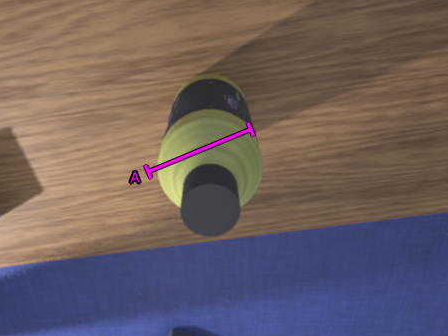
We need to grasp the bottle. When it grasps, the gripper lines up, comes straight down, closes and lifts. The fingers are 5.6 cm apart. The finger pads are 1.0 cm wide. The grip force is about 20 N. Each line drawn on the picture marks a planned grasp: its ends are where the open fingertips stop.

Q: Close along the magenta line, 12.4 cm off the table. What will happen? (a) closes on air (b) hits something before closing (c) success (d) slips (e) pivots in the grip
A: d
